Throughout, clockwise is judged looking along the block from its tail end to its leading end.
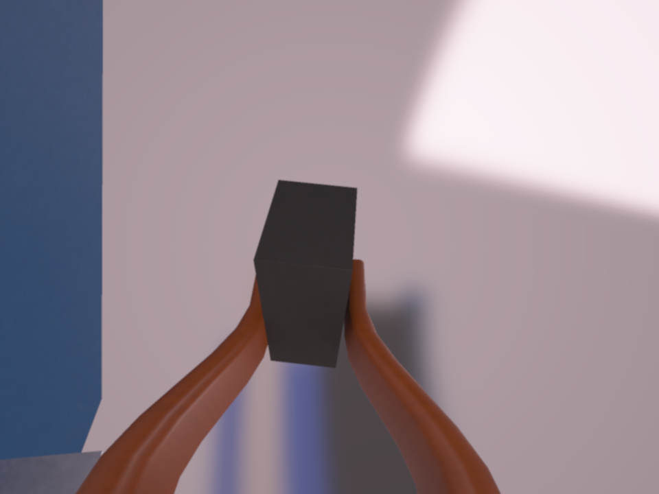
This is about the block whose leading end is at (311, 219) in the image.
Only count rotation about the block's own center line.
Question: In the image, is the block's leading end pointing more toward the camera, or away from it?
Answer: toward

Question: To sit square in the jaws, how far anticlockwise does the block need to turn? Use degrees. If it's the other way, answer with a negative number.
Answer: -4
